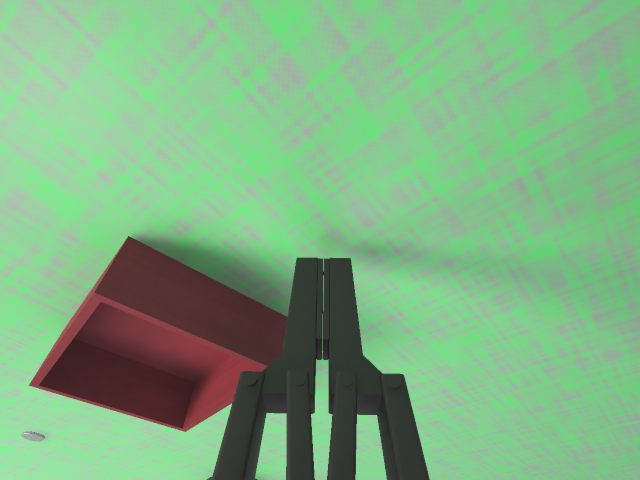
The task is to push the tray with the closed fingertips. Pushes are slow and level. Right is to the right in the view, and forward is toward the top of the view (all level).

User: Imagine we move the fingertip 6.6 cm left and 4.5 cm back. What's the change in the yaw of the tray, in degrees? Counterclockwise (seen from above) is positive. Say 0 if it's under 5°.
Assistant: 0

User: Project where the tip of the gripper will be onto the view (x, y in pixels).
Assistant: [197, 326]

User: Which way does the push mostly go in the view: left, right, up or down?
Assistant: left

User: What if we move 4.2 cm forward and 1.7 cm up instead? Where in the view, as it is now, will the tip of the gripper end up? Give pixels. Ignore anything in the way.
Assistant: [323, 219]
